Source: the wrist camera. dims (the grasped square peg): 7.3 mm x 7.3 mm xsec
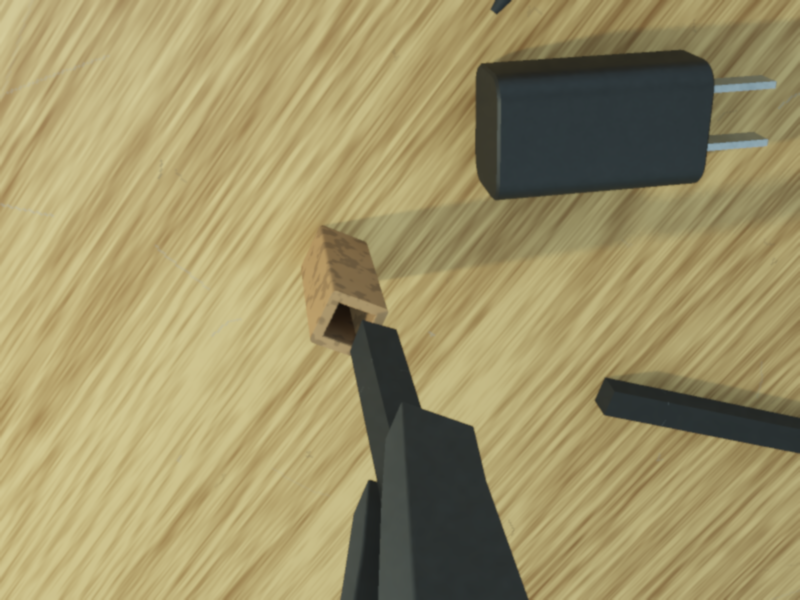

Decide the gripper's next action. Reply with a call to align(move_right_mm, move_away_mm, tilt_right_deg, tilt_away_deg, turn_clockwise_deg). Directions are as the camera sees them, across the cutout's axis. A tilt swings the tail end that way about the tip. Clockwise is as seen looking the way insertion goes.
align(-3.9, -3.4, 0, 0, 5)
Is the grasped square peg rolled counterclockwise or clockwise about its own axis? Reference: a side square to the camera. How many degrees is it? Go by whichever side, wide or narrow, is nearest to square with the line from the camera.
clockwise, 33.2 degrees
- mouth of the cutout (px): (349, 326)
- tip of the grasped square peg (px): (373, 340)
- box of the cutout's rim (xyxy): [323, 302, 375, 348]
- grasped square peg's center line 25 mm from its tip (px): (390, 407)
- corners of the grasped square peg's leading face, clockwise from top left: (362, 319), (396, 329), (383, 360), (349, 351)
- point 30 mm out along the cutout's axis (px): (366, 407)
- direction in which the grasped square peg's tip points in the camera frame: [-0.15, -0.43, 0.89]
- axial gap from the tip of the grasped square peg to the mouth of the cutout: 1.7 mm
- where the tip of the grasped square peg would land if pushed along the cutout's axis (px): (372, 336)
